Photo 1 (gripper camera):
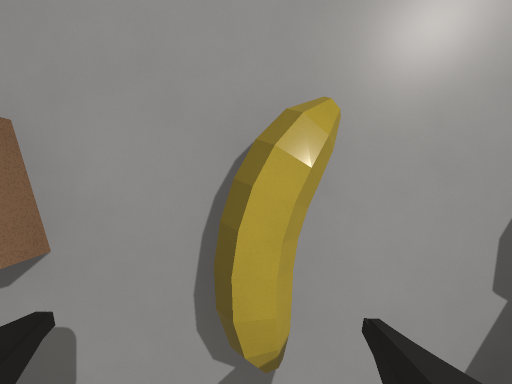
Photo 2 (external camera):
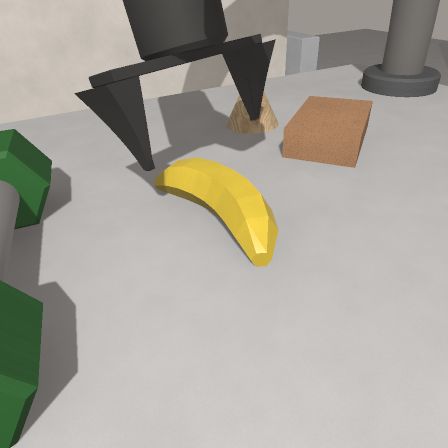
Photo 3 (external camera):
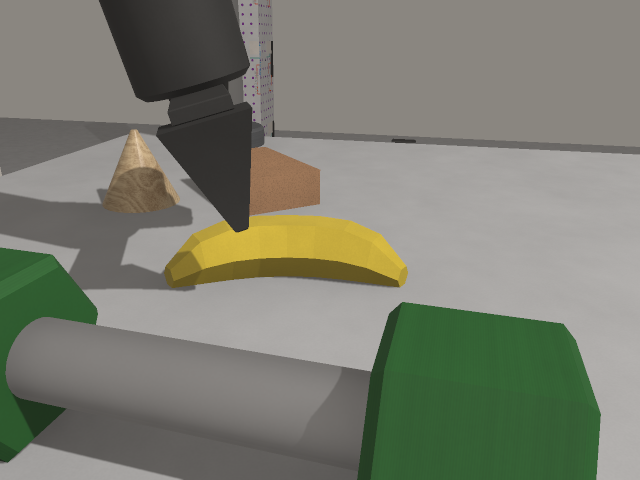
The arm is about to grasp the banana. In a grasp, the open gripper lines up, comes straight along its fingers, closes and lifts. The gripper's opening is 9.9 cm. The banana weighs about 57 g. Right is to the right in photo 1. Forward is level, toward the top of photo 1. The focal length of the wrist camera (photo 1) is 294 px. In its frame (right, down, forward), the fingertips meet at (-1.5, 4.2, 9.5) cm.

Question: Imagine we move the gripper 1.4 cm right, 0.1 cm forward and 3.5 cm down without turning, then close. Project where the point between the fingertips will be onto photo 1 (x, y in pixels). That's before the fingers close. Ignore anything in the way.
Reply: (252, 281)

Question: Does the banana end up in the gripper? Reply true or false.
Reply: true

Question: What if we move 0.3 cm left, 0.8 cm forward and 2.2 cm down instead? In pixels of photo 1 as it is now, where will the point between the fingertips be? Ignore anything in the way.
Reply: (209, 274)

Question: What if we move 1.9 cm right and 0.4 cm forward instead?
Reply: (269, 309)

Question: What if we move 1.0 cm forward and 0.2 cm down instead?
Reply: (210, 287)
